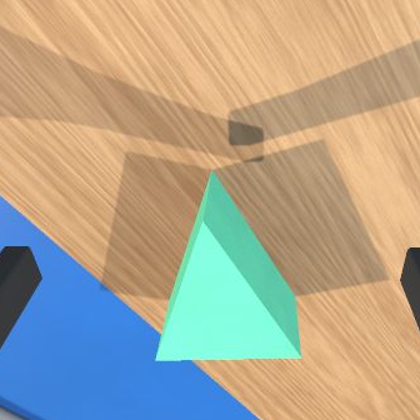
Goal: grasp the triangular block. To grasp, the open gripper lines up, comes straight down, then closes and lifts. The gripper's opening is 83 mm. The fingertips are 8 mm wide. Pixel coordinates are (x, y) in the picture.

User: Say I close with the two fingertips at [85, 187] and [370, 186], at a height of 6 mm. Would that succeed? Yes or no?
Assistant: Yes
